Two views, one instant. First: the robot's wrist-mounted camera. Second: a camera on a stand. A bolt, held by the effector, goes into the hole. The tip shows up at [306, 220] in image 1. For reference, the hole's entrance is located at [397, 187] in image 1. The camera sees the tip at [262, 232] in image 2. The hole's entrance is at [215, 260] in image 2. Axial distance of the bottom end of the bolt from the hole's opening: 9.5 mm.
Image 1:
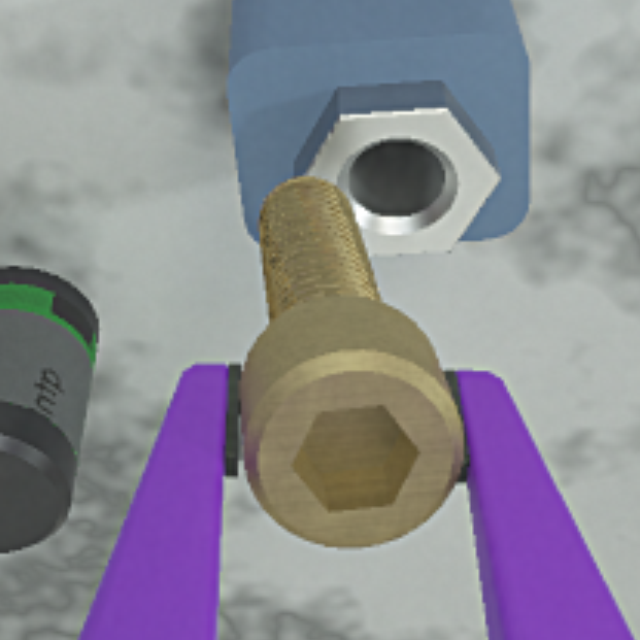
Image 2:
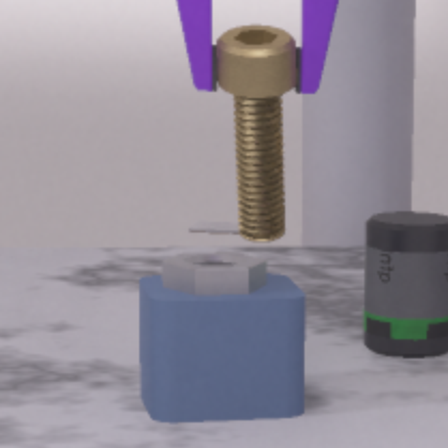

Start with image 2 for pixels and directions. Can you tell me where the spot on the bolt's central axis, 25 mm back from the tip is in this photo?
[260, 164]

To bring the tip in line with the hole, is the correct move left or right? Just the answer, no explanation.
left

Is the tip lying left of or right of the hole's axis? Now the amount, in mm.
15.5 mm right

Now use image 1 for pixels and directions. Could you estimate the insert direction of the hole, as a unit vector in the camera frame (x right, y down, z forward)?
[0.02, -0.51, 0.86]

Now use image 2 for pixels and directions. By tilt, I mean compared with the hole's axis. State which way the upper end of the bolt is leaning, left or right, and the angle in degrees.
Left, 2 degrees

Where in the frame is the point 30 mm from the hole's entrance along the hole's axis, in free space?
[215, 171]

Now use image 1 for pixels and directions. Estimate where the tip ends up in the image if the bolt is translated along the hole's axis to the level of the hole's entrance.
[305, 183]

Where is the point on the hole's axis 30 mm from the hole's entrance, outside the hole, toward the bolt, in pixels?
[412, 312]

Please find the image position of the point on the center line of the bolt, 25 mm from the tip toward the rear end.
[319, 286]

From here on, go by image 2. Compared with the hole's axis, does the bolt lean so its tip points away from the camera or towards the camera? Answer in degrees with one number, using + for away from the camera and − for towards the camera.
17

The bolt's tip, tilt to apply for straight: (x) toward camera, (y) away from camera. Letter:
x

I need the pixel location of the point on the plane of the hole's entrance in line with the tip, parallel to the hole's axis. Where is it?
[261, 260]

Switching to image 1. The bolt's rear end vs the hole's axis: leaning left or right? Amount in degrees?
5° right

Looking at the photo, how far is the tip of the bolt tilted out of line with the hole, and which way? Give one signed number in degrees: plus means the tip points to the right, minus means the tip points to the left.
-5°
